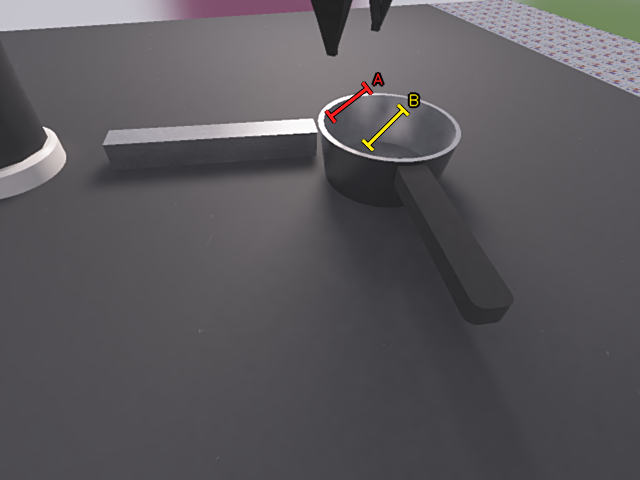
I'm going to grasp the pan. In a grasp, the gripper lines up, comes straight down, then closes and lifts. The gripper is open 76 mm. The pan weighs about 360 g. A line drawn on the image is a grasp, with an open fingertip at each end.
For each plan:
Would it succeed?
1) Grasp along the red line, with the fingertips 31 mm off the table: No
